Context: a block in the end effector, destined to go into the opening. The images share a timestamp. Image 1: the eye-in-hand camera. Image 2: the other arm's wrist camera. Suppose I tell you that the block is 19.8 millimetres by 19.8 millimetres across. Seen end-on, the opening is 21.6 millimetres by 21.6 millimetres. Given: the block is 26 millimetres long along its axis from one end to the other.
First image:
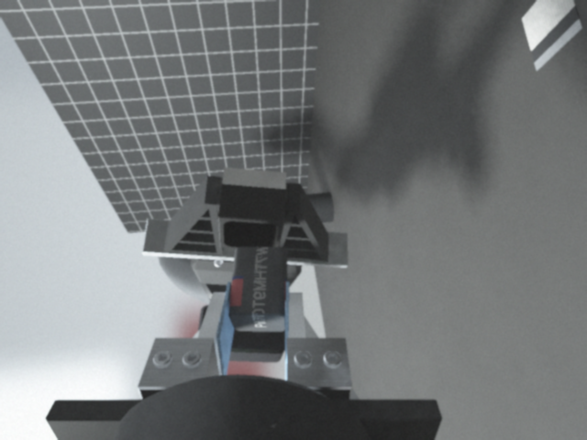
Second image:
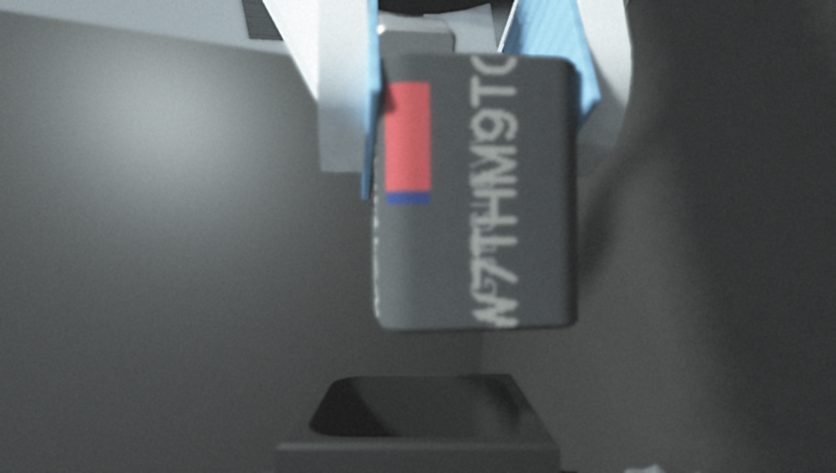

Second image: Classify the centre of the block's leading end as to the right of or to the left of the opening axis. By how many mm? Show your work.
Leading end at (465, 316), opening at (418, 401)
Gap along the axis ≈ 9.4 mm
Pushed straight in, it lands at (465, 401)
Its miss has a component of 47.4 px to the right
Scale that way ≈ 8.97 px/mm
Offset = 47.4 / 8.97 = 5.3 mm
=> 5.3 mm right

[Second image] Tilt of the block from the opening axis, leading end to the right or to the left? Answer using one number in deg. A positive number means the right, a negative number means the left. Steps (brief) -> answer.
Leading end at (465, 316)
20 mm back along its center line: (463, 137)
If it were straight, that would be at (465, 137)
The difference has a component of 1.6 px to the left
At about 9.02 px/mm, that's 1.6 / 9.02 = 0.2 mm
Its rear end leans asin(0.2 / 20) = 1° that way, so its leading end points to the right
=> 1

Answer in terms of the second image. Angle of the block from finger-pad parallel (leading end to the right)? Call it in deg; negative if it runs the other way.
1

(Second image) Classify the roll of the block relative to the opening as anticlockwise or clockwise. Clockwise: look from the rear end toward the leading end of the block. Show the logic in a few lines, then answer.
Across its leading end, its midline runs from (381, 319) to (546, 314)
Matched to the opening, that would run from (381, 317) to (549, 315)
So it's rolled about 8° anticlockwise
=> anticlockwise

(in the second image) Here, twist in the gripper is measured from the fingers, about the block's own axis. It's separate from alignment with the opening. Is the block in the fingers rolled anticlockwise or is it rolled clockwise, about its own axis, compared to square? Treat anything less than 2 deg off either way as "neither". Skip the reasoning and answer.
neither

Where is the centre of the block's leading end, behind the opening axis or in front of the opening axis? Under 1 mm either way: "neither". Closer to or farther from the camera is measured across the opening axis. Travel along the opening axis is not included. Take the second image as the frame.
neither
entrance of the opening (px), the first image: (250, 235)
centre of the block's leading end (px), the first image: (262, 257)
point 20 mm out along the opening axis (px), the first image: (247, 282)
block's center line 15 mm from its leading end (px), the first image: (260, 293)
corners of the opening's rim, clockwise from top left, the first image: (223, 220), (279, 224), (274, 249), (223, 246)
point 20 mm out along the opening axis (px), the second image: (418, 221)
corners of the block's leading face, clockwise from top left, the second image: (376, 307), (519, 303), (581, 328), (388, 334)
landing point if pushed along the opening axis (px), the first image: (263, 236)

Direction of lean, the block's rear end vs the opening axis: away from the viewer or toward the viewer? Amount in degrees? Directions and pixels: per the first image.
0 deg

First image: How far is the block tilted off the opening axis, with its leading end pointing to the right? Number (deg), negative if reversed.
1
